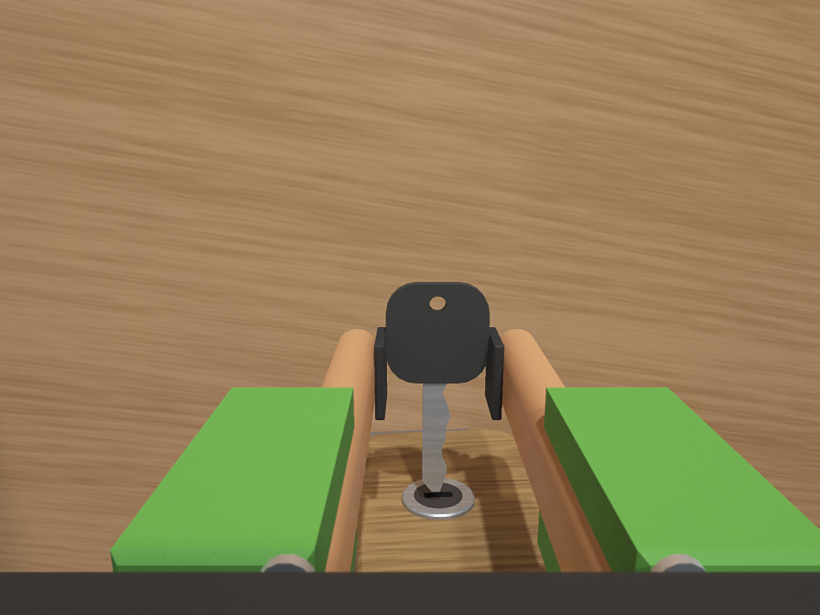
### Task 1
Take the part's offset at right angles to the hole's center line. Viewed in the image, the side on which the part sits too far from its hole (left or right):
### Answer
Left
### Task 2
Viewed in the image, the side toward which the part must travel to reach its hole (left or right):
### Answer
Right
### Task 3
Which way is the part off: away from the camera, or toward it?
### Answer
toward
